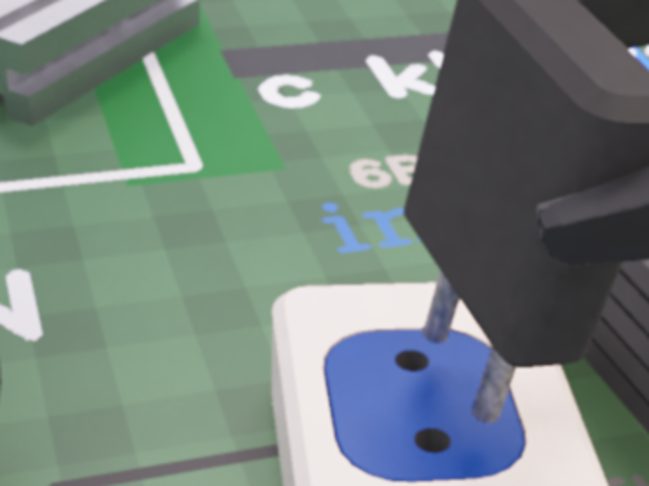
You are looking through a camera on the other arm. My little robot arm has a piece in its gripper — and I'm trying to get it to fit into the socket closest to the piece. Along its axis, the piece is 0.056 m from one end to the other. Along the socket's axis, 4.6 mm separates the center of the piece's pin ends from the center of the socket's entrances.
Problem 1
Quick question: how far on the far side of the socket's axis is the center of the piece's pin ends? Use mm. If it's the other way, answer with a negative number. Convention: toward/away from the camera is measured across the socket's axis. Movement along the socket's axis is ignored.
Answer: 1
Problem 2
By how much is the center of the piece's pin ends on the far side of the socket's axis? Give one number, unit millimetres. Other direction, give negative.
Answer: 1
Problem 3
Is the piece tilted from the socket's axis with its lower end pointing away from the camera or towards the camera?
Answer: Towards
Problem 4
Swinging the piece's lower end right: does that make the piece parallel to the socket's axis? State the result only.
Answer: Yes
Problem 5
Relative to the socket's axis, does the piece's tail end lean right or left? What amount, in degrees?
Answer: 8° right
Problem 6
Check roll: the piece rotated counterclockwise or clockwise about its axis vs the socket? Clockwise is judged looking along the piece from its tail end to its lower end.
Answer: Counterclockwise
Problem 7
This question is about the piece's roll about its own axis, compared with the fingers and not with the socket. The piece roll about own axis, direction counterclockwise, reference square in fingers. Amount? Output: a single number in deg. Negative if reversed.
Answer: 13
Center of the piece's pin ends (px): [458, 375]
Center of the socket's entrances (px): [421, 399]
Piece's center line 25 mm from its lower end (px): [502, 238]
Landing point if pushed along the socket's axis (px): [455, 397]
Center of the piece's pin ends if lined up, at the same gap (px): [424, 376]
